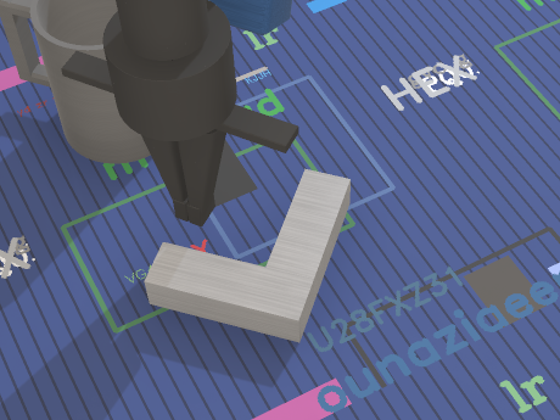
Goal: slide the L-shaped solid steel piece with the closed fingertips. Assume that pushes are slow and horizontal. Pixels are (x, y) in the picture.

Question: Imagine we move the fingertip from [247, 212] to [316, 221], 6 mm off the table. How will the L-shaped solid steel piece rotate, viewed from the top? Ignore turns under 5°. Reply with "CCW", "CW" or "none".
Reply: CW
